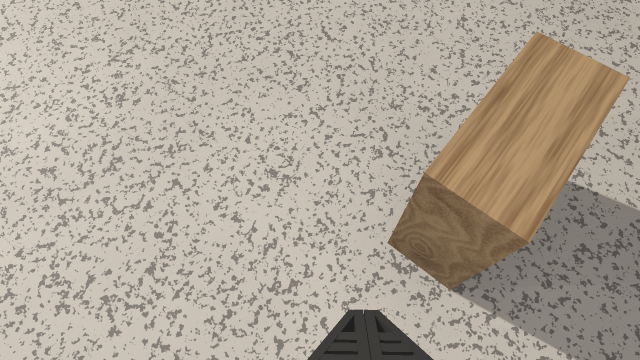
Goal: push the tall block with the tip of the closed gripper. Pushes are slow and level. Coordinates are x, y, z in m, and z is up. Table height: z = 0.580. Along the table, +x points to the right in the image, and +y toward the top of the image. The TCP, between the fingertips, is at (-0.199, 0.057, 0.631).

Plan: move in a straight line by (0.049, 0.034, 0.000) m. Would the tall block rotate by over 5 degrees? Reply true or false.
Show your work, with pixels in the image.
The push goes from (362, 320) to (524, 196).
In the image, it goes mostly right.
The center of mass is at (488, 173). Projected to the push's height, it's at (513, 145).
The push's line passes below the center of mass.
Pushing right, below the center of mass, turns it counterclockwise.
Answer: true
